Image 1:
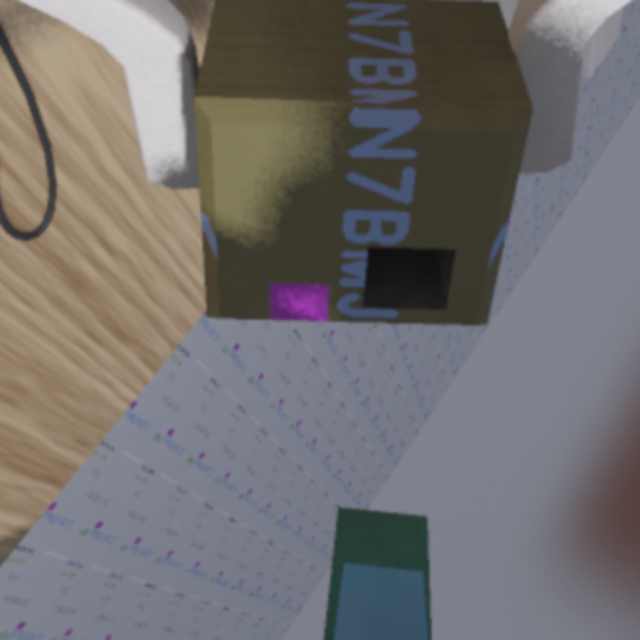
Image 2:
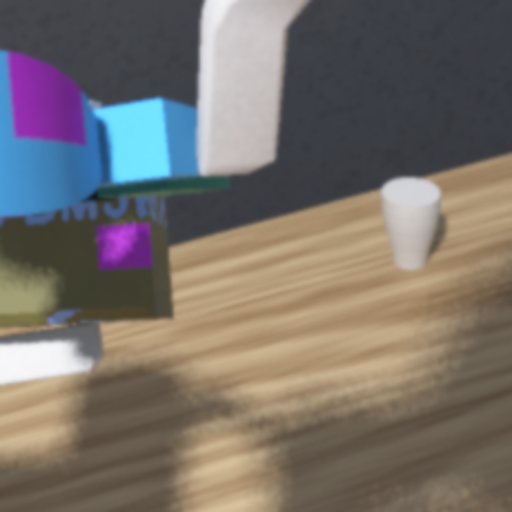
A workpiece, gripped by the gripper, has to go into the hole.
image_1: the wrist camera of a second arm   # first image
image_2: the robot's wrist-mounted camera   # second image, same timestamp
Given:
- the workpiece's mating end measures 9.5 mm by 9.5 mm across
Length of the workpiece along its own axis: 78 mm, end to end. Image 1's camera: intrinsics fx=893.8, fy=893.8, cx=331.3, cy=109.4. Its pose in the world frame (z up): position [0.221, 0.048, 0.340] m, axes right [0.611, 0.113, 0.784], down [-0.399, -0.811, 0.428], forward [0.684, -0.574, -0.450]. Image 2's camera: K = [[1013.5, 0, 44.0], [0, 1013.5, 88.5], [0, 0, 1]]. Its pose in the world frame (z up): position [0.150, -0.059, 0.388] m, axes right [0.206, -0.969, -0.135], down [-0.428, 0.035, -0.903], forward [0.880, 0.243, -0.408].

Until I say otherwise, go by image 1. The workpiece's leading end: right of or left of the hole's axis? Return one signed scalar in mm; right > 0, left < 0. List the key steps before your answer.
Leading end at (379, 547), hole at (408, 279)
Gap along the axis ≈ 20.6 mm
Pushed straight in, it lands at (371, 387)
Its miss has a component of 43.6 px left
Scale that way ≈ 8.35 px/mm
Offset = 43.6 / 8.35 = 5.2 mm
Final answer: -5.2

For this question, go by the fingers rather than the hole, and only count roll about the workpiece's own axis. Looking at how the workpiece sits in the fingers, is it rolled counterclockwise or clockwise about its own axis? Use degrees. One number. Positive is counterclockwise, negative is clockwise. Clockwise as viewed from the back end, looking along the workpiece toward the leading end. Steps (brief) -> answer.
Across its leading end, its midline runs from (337, 542) to (421, 551)
Square in the fingers, that would run from (337, 541) to (421, 553)
So it's rolled about 3° counterclockwise
Final answer: 3

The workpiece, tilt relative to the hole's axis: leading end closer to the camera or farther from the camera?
farther

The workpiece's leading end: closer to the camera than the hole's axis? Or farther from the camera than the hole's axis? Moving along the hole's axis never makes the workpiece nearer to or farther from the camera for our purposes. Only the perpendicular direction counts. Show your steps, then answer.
Image 1: leading end at (379, 547), hole at (408, 279)
Image 2: leading end at (195, 157), hole at (85, 171)
Let g be the gap along the axis, d the offset away from image 1's camera, and s the offset to the right in image 1
s ≈ -5.2 mm
In image 1 it looks 27.8 mm out along the axis: 0.72 g + 0.69 d + 0.02 s = 27.8
In image 2 it looks -11.1 mm out along the axis: 0.25 g - 0.67 d + 0.7 s = -11.1
Solving: g = 20.7 mm, d = 18.9 mm
Final answer: farther

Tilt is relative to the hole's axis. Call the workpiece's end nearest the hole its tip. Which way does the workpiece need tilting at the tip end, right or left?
Left

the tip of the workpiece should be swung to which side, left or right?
left

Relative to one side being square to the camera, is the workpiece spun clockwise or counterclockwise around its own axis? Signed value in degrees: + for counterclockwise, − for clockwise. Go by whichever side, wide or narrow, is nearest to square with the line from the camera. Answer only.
-2
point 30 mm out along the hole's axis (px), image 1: (433, 534)
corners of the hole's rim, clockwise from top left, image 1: (367, 246), (456, 249), (446, 310), (362, 307)
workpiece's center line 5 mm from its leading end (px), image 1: (378, 582)
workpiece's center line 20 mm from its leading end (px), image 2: (121, 154)
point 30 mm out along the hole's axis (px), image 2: (38, 138)
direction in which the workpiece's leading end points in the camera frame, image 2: [0.56, 0.07, 0.82]
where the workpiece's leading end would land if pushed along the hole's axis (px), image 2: (209, 178)
